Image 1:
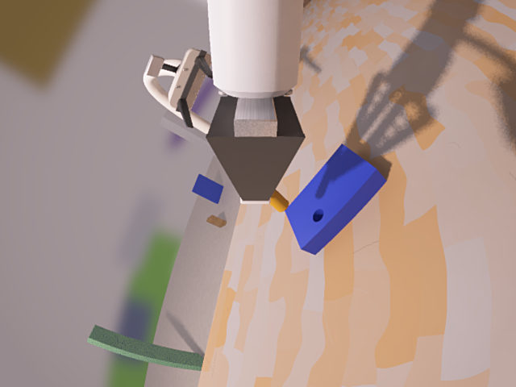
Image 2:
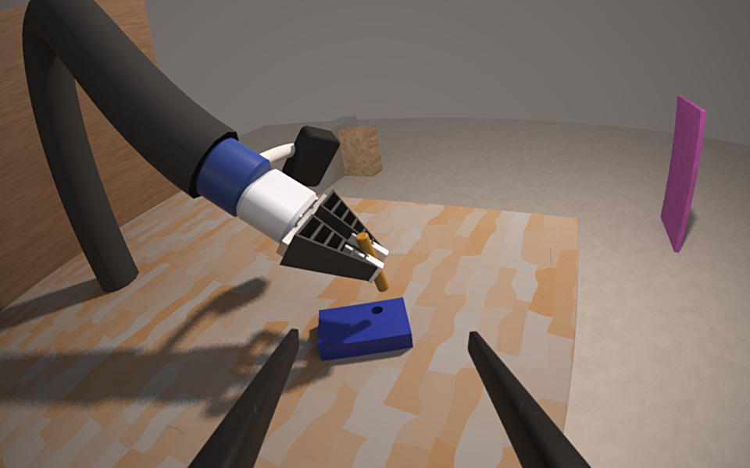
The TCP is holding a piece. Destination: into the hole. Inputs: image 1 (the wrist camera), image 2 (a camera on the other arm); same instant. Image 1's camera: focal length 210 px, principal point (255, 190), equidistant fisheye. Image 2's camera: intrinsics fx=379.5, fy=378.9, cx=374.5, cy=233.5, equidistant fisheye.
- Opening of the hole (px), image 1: (318, 215)
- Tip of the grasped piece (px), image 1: (284, 207)
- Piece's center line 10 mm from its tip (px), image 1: (275, 198)
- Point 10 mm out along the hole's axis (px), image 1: (309, 210)
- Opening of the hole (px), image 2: (376, 310)
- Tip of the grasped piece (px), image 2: (383, 288)
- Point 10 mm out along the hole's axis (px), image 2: (375, 301)
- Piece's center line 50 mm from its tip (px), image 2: (364, 243)
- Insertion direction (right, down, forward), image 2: [0.13, 0.87, 0.48]
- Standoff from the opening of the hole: 26 mm
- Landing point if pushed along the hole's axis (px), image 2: (387, 311)
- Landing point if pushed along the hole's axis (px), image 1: (308, 220)
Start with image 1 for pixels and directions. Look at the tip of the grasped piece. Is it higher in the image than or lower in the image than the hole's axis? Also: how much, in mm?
Lower, 7 mm
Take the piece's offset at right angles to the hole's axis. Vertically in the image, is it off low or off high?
Low
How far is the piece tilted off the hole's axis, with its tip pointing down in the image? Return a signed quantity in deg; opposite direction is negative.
12
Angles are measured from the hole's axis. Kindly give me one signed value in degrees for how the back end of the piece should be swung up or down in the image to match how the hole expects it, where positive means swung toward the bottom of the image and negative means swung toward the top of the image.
+12°
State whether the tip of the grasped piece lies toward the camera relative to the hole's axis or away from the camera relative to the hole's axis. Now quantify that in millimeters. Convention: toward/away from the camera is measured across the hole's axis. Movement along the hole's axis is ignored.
Away, 7 mm
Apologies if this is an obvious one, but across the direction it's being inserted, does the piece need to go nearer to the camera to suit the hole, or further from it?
nearer
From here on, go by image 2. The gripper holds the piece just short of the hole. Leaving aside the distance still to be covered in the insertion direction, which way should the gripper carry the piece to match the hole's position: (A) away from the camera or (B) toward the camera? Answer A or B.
A
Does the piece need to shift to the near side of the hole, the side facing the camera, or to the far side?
far
